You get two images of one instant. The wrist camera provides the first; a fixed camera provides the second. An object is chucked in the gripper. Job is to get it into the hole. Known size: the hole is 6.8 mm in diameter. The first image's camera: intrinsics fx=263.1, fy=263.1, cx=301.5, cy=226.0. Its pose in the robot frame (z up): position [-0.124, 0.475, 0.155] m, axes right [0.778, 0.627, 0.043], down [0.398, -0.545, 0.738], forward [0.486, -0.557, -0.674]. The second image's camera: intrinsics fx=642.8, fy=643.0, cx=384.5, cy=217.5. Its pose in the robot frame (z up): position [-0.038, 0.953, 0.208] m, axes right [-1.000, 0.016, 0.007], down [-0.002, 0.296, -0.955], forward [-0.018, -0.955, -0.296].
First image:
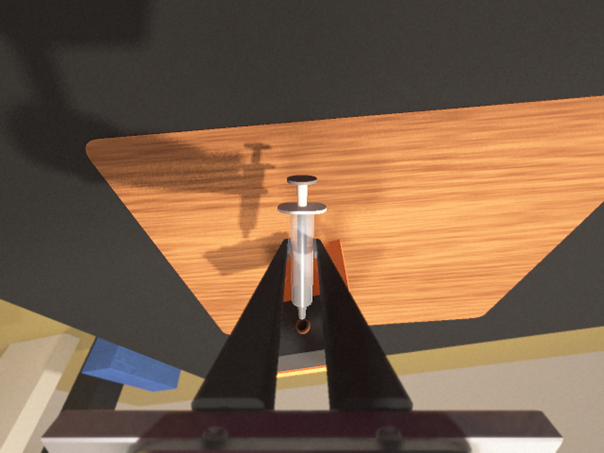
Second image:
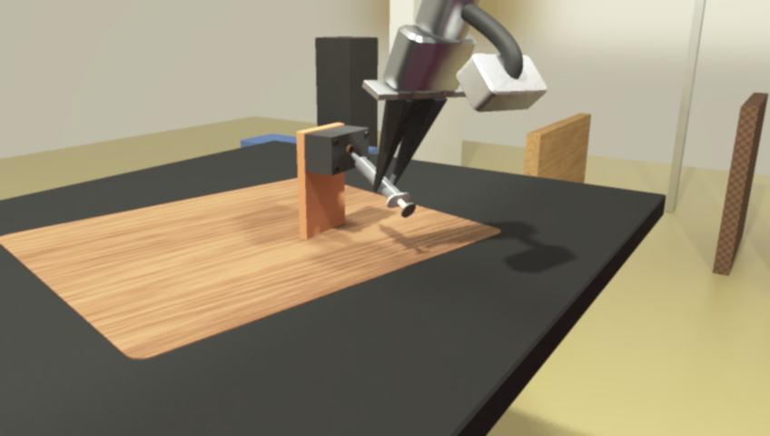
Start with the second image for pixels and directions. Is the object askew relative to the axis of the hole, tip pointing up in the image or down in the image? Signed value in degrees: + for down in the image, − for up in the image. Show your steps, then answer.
Tip at [353, 154]
50 mm back along its center line: [382, 184]
If it were straight, that would be at [398, 161]
The difference has a component of 25.5 px down in the image
At about 1.1 px/mm, that's 25.5 / 1.1 = 23.2 mm
Its back end leans asin(23.2 / 50) = 28° that way, so its tip points up in the image
So: -28
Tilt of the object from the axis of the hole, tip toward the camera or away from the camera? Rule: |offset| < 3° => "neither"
Away
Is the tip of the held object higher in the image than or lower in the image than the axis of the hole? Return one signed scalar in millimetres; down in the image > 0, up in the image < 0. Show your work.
Tip at [353, 154], hole at [351, 150]
Gap along the axis ≈ 2.8 mm
Pushed straight in, it lands at [350, 154]
Its miss has a component of 4.4 px down in the image
Scale that way ≈ 1.05 px/mm
Offset = 4.4 / 1.05 = 4.2 mm
So: 4.2
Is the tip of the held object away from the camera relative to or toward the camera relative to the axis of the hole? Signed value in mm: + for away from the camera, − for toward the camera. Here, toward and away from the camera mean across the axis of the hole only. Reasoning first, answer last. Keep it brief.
The second image: tip at [353, 154], hole at [351, 150]
The first image: tip at [302, 316], hole at [302, 324]
Let g be the gap along the axis, d the offset away from the second image's camera, and s the offset downward in the second image
s ≈ 4.2 mm
In the second image it looks 2.3 mm out along the axis: 0.83 g + 0.56 d = 2.3
In the first image it looks 3.2 mm across the axis (right is positive): -0.63 d + 0.78 s = 3.2
Solving: g = 2.7 mm, d = 0.1 mm
So: 0.1
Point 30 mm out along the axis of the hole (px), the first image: [285, 305]
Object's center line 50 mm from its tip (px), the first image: [302, 248]
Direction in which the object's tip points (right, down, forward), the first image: [0.00, 0.91, 0.41]
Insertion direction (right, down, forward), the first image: [0.32, 0.63, 0.71]
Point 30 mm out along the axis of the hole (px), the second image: [377, 153]
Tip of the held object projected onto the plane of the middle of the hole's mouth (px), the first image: [303, 318]
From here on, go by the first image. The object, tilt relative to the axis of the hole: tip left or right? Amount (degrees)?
Left, 17°
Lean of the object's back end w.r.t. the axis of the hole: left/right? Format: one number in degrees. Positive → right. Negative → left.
17
